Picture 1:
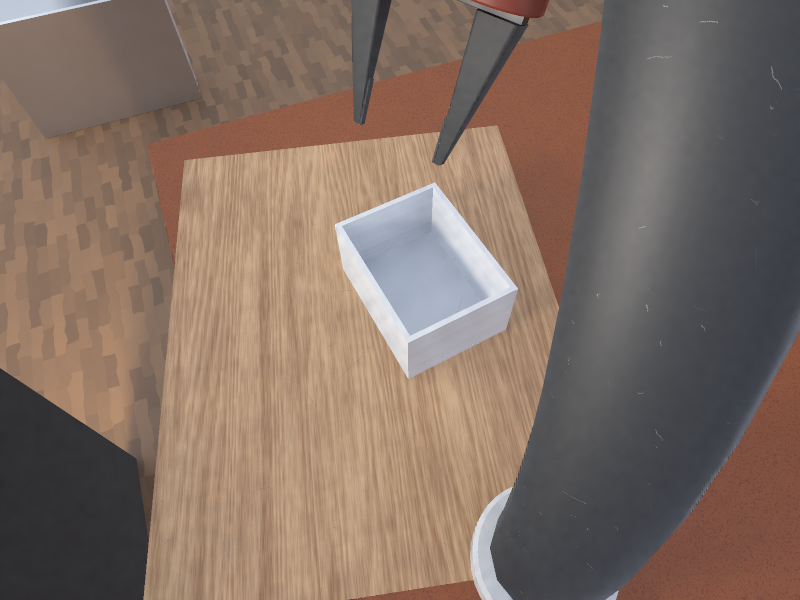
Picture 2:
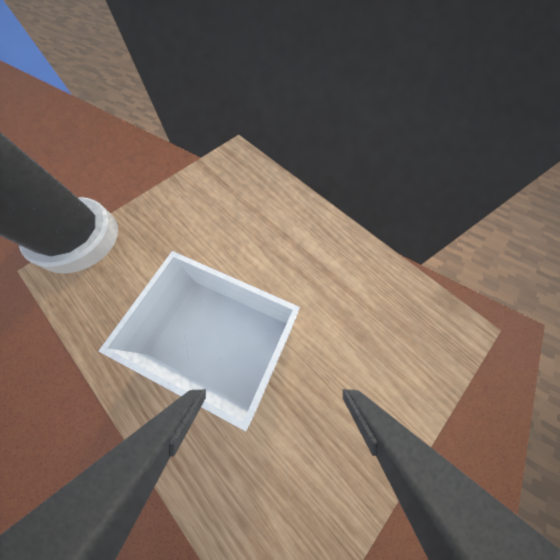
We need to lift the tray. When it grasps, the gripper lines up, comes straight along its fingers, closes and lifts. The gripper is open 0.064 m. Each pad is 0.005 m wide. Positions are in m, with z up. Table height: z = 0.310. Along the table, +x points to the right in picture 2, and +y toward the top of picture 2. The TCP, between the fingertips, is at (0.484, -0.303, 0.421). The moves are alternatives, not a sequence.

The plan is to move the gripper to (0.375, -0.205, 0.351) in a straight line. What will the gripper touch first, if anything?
The tray

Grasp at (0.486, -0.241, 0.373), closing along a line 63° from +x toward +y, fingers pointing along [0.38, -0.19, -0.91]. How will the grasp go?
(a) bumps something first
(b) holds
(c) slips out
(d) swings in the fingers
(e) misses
e

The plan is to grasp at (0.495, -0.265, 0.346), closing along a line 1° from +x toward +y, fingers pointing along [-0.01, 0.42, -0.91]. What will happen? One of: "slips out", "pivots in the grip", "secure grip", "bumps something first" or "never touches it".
secure grip

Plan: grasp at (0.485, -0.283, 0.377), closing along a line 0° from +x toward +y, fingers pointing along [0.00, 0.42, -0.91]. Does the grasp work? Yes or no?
No

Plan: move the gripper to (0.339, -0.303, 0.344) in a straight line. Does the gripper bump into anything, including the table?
Yes.

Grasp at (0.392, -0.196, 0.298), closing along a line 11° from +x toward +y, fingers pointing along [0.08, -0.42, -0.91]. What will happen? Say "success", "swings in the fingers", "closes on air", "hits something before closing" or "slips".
hits something before closing
